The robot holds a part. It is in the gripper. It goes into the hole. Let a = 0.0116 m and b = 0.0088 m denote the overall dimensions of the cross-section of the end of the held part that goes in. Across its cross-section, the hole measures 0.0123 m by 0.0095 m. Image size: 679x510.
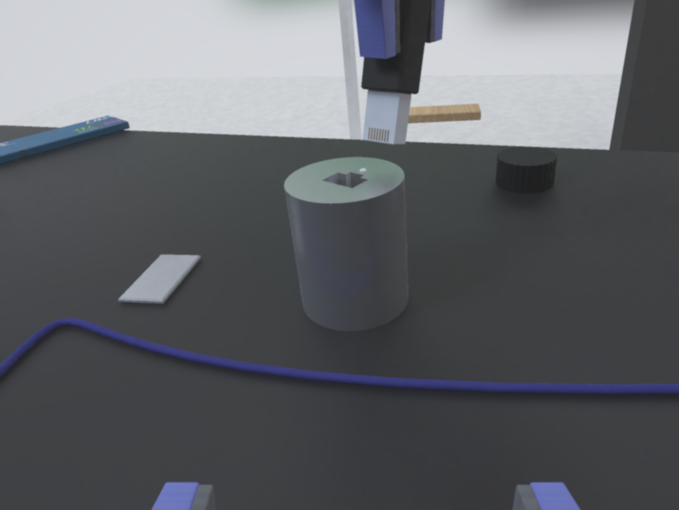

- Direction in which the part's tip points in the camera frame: [-0.09, 0.95, 0.28]
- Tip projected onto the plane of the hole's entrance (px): (385, 165)
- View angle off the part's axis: 86 deg
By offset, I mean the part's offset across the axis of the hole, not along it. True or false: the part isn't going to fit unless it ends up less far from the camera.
True
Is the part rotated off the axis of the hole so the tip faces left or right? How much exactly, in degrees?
Left, 10 deg
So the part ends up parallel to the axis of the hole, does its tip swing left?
No
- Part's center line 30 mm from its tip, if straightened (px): (378, 38)
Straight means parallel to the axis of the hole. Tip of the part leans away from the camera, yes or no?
No
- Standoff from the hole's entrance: 0.7 cm
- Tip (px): (383, 142)
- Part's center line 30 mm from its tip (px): (395, 38)
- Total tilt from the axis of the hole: 17 deg
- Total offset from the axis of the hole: 1.6 cm
